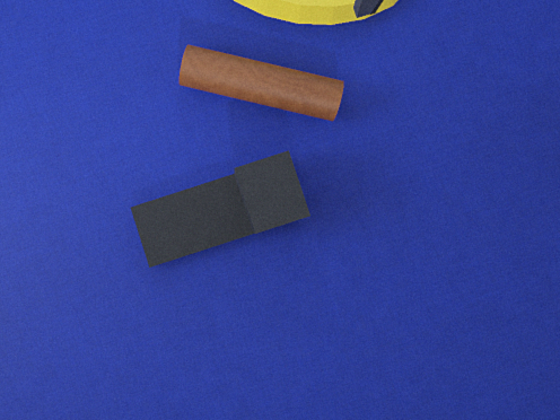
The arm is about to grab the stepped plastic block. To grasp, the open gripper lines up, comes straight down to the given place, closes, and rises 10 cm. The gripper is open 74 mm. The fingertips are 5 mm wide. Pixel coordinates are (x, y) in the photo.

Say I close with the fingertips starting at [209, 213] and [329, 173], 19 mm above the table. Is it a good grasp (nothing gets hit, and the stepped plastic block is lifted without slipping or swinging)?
Yes
